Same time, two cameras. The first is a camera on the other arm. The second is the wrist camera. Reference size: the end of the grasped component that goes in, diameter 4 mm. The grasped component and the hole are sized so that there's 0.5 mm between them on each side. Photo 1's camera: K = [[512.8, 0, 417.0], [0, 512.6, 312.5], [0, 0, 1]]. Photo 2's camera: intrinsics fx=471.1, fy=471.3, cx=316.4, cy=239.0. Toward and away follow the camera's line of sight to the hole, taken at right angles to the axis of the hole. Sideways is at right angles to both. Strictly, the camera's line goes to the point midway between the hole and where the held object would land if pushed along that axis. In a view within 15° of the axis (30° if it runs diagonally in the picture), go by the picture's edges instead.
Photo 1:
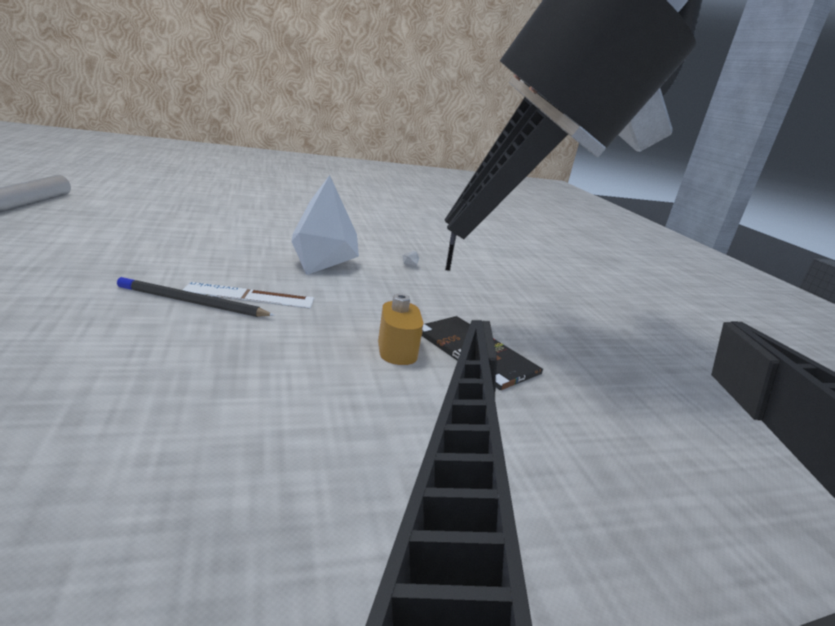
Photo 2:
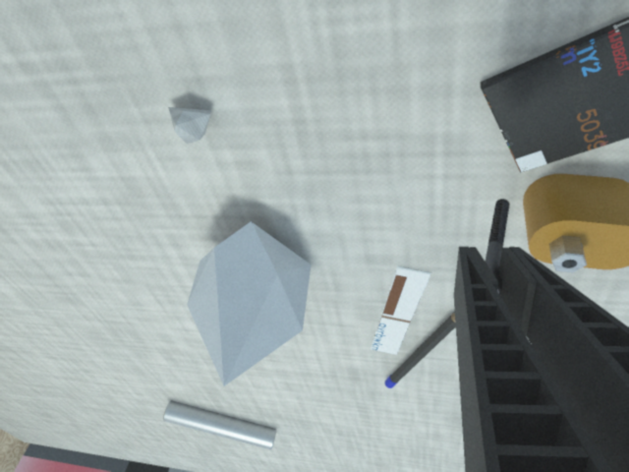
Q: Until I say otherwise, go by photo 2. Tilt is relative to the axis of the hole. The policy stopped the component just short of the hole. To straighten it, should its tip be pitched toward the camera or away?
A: Its tip should be pitched toward the camera.
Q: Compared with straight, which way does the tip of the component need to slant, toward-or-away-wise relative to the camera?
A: Toward the camera
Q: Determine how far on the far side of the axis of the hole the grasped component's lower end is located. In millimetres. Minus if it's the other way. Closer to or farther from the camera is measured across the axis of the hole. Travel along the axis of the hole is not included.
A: -41.7
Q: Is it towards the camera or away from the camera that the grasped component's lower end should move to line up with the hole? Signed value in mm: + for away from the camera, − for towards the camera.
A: 41.7
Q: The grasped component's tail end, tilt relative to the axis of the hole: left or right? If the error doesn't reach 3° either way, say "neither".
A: Left
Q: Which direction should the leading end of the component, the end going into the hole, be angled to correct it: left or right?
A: left
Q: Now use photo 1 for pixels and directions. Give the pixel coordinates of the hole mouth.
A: [401, 296]
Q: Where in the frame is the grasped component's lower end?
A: [447, 270]
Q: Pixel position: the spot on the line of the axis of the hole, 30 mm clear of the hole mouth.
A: [408, 250]
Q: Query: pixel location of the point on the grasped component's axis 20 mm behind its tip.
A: [452, 240]
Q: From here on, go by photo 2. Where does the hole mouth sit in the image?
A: [569, 263]
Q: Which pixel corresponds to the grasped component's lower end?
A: [502, 203]
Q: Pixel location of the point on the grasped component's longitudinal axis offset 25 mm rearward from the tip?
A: [492, 266]
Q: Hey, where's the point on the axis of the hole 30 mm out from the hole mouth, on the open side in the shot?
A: [584, 340]
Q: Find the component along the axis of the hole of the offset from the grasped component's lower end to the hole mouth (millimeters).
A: 8.5 mm
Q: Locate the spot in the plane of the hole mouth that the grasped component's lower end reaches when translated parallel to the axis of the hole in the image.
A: [501, 184]
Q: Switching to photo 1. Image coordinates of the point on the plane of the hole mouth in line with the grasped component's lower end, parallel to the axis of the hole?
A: [445, 282]
